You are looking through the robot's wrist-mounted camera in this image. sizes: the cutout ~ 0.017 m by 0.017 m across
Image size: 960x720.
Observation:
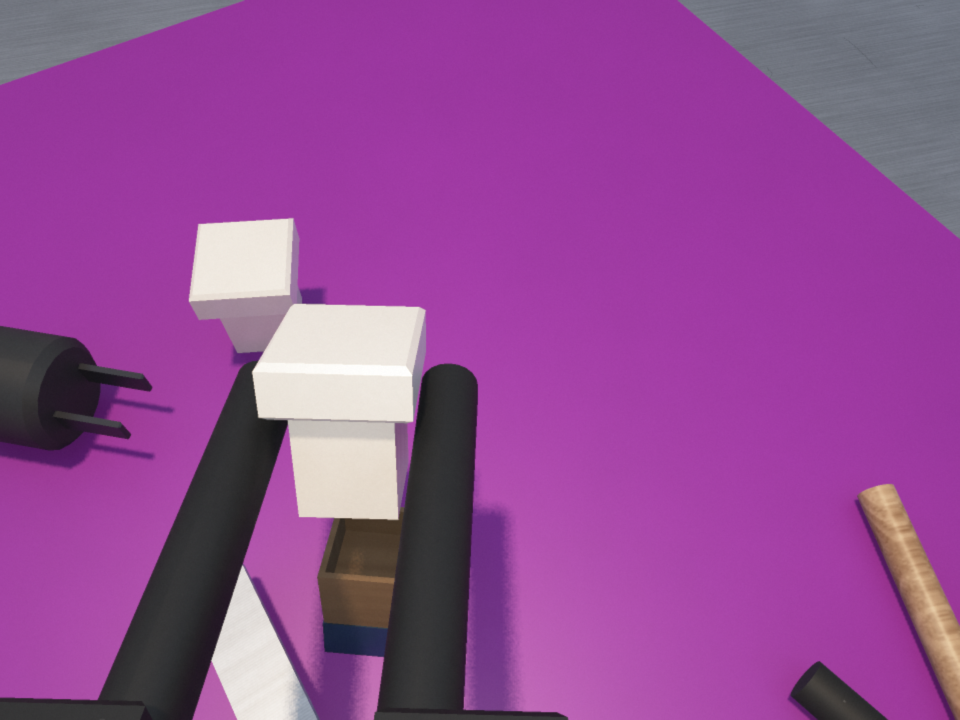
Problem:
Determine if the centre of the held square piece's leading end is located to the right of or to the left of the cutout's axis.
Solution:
Left
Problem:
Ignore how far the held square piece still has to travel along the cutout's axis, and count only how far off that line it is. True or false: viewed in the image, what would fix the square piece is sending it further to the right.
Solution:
True
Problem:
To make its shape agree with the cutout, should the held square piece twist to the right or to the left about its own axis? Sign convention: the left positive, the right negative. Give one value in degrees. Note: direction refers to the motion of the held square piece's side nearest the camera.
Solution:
+3
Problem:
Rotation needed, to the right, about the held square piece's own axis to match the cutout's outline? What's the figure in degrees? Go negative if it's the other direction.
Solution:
-3
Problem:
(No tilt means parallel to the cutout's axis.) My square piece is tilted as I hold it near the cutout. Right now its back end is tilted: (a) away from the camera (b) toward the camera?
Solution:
a
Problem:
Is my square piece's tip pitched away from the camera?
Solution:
No.
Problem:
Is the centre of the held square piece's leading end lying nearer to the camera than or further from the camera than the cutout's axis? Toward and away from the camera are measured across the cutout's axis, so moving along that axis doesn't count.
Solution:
Nearer
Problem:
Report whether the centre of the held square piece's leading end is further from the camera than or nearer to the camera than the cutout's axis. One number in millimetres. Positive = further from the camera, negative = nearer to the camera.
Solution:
-10
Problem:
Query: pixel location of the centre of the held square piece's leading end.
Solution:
[356, 487]
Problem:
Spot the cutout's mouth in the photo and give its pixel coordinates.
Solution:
[375, 541]
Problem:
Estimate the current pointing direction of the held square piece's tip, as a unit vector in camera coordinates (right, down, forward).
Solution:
[-0.02, 0.88, 0.47]
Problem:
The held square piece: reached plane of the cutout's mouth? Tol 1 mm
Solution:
No
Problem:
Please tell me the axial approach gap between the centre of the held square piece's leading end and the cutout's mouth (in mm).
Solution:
28
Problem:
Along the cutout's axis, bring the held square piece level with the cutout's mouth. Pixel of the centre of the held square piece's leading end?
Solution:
[365, 584]
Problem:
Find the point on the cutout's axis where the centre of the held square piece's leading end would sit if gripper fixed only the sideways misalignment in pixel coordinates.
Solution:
[368, 445]
